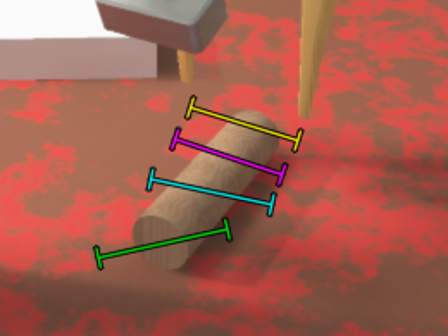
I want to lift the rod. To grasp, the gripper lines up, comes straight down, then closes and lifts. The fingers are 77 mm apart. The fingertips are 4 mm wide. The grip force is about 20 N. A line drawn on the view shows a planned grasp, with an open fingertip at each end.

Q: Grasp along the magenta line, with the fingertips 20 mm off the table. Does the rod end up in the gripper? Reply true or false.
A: true
